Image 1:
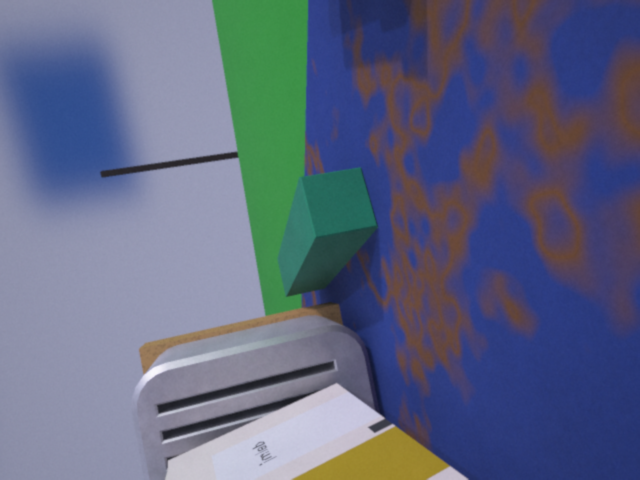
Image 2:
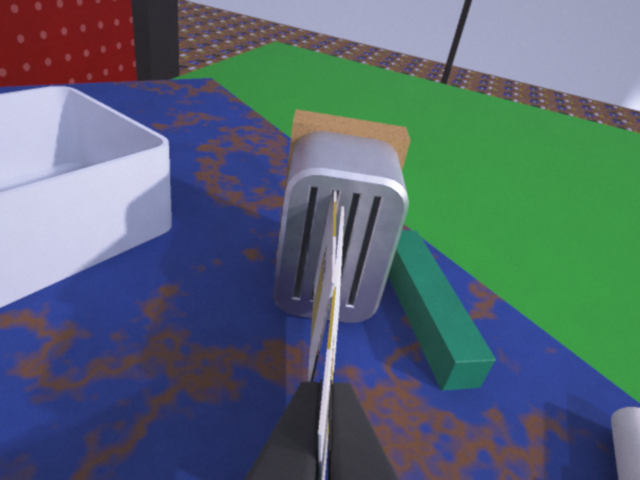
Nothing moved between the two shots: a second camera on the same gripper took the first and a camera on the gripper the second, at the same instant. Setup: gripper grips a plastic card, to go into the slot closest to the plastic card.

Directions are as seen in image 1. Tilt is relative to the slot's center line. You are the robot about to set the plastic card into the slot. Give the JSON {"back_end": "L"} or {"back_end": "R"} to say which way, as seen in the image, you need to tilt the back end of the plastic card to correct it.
{"back_end": "L"}
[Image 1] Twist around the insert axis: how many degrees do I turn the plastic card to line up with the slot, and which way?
8°, clockwise
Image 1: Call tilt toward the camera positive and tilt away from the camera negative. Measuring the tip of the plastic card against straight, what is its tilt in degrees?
+3°
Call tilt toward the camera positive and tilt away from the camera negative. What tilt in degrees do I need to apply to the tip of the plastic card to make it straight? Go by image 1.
-3°
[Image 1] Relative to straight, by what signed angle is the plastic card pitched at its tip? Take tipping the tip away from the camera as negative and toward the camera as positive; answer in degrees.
+3°
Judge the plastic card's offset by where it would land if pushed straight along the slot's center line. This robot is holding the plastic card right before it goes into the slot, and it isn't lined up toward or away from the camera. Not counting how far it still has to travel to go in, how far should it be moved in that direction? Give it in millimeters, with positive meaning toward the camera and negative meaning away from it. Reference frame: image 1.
+1.3 mm
